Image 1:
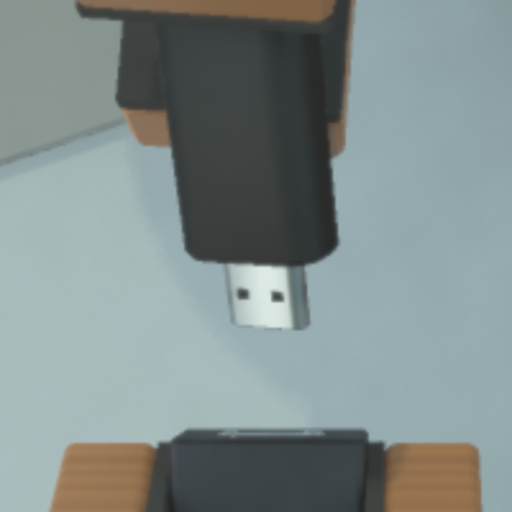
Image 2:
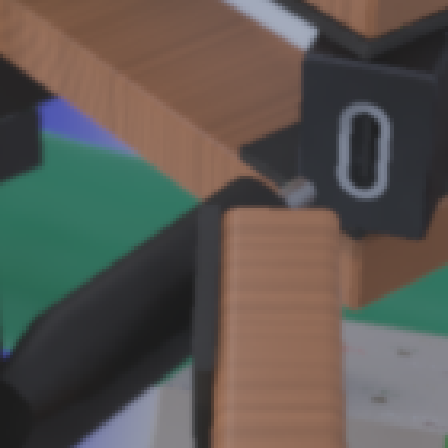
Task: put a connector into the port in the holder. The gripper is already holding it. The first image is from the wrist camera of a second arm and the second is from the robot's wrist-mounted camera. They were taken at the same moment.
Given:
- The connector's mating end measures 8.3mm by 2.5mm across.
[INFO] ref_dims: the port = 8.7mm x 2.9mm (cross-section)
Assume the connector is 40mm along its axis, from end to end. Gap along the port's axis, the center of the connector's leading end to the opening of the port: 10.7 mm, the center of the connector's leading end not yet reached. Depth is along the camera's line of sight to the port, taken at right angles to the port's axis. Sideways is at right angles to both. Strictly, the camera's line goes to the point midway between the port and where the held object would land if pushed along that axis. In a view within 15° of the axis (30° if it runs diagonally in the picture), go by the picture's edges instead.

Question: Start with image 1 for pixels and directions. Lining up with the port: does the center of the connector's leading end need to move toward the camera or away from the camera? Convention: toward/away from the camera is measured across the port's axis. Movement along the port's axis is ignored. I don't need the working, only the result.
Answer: away

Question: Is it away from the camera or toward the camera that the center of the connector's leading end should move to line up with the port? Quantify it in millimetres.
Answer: away, 4.0 mm

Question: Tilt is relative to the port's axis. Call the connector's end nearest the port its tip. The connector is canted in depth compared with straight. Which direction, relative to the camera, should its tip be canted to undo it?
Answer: Toward the camera

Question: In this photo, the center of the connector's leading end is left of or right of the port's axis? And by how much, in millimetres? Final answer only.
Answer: 0.0 mm

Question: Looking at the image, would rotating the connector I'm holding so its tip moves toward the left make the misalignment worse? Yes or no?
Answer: No

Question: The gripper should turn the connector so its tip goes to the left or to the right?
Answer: So the tip goes to the left.

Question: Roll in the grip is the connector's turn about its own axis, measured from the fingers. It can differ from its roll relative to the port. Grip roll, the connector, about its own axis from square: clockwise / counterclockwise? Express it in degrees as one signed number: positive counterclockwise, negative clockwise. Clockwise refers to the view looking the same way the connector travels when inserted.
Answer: -28

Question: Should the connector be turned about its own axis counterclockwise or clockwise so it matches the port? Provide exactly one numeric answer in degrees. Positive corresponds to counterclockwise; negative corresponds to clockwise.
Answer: 25

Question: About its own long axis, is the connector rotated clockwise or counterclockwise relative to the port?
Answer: clockwise
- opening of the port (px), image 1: [271, 433]
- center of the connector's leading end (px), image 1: [270, 324]
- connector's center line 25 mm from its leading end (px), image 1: [239, 52]
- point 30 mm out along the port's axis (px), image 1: [267, 118]
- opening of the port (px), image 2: [363, 151]
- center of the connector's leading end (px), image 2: [291, 209]
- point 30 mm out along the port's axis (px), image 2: [271, 343]
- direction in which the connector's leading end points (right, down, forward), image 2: [0.57, -0.44, 0.70]
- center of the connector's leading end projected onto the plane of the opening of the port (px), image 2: [323, 147]
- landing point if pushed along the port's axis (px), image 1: [272, 437]

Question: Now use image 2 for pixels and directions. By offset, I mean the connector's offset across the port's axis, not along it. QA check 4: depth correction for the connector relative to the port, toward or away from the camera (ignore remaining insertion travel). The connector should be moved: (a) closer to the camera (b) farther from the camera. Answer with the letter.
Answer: a

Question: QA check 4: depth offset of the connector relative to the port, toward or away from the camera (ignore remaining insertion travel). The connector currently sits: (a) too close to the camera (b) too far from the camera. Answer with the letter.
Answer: b

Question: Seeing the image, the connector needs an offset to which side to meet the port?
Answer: The right
